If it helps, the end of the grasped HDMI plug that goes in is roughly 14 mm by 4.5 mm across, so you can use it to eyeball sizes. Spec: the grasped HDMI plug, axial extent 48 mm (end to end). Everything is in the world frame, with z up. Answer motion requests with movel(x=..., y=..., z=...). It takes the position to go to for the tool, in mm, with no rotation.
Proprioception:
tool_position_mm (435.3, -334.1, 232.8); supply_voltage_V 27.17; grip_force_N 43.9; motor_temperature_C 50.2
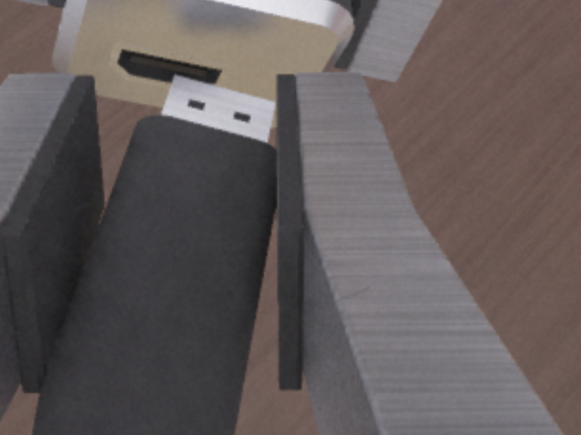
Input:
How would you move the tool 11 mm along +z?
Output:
movel(x=435.3, y=-334.1, z=243.8)
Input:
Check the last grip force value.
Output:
43.9 N
